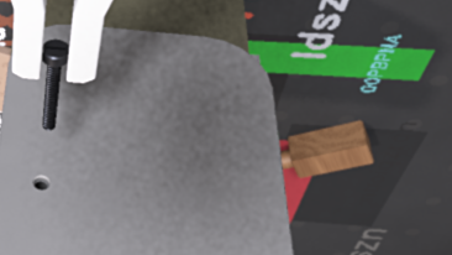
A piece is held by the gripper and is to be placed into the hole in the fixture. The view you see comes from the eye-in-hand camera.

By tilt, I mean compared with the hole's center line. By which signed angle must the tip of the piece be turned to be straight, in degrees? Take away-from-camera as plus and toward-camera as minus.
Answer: +2°

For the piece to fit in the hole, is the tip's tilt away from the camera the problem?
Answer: No

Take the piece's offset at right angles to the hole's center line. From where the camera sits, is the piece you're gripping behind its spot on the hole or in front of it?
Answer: In front

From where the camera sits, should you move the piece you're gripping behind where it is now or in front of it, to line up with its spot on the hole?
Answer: Behind

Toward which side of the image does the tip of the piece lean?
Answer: Right

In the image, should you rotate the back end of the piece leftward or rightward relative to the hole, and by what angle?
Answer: Rightward, 2°
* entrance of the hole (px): (41,182)
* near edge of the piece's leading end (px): (48,131)
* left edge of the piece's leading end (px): (42,125)
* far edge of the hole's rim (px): (42,176)
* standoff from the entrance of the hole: 27 mm
